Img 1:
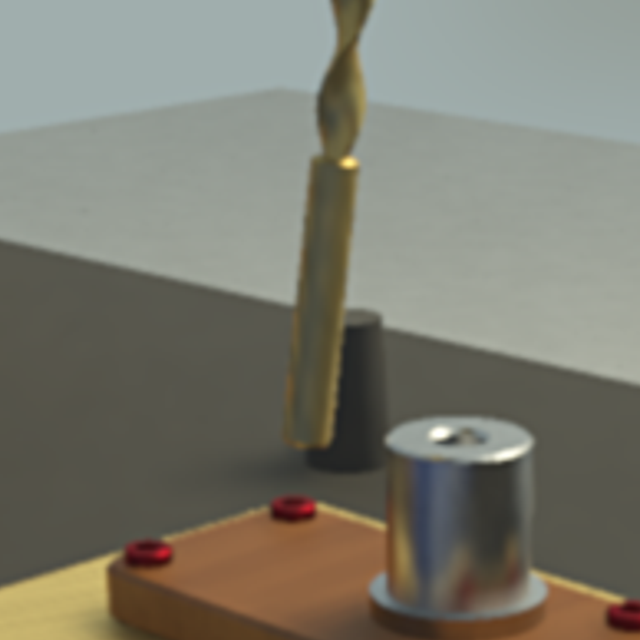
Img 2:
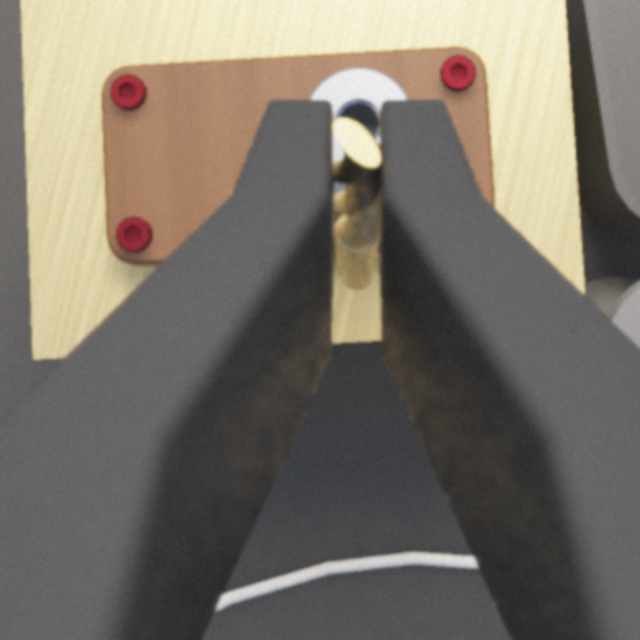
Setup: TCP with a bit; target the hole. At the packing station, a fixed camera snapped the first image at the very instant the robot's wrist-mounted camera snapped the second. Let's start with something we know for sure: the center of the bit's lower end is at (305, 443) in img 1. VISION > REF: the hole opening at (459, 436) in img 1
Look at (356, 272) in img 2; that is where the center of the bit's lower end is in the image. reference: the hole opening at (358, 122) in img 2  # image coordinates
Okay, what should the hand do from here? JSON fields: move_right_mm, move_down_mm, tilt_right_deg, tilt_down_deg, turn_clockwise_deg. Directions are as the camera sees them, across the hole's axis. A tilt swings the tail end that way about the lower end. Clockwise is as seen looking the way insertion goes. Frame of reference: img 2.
{"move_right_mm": 0.2, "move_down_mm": -24.4, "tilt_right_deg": -1, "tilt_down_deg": 7, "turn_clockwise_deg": 0}
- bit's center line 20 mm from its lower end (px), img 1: (323, 271)
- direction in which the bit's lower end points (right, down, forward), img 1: [-0.12, 0.98, 0.18]
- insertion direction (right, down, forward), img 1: [-0.01, 0.97, 0.26]
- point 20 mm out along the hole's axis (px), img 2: (356, 98)
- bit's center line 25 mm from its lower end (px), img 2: (356, 242)
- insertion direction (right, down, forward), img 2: [0.02, 0.07, 1.00]
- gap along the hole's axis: 4 mm
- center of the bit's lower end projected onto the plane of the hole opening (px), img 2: (357, 273)
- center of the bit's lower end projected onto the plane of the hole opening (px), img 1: (305, 477)
